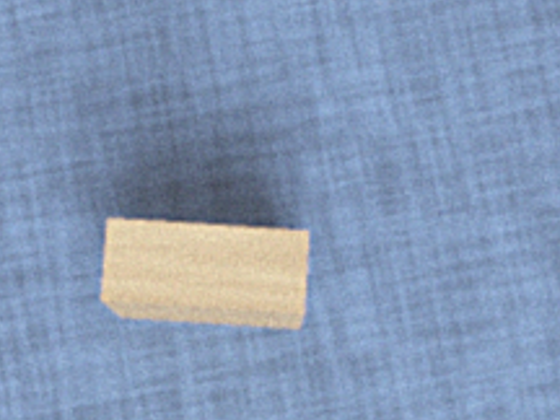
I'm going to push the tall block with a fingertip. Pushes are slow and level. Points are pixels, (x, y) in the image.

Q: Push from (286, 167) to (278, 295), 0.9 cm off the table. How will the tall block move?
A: It slides, and turns clockwise by about 25° (seen from above).
